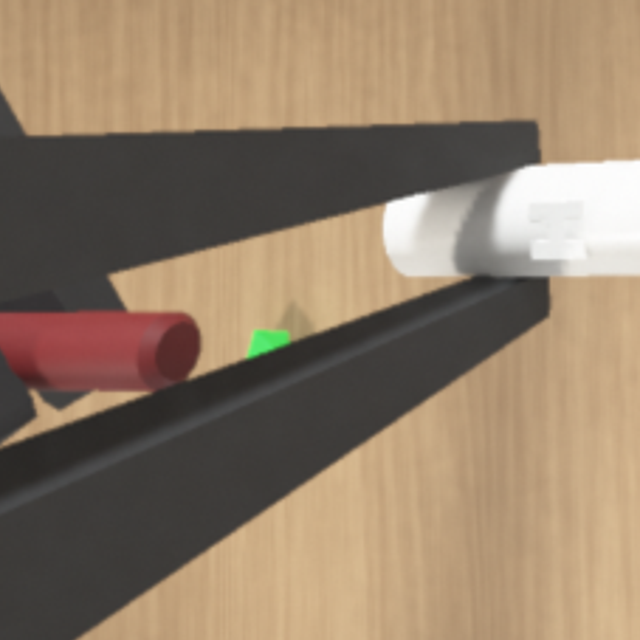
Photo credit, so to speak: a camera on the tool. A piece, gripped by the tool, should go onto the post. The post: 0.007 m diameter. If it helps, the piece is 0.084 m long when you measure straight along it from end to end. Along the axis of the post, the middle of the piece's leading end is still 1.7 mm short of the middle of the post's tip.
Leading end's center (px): (414, 224)
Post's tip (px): (179, 350)
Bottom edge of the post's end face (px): (175, 380)
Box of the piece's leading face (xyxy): [382, 174, 444, 276]
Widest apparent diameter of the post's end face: 60 px
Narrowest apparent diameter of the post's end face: 43 px
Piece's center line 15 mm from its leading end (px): (526, 221)
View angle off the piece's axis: 54.8 degrees
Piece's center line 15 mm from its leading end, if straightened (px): (526, 220)
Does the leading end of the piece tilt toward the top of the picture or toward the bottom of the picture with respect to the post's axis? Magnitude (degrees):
0.1 degrees up
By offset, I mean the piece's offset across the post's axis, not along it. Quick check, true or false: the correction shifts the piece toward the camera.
True
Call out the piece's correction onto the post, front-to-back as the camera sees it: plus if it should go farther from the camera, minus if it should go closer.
-31.0 mm
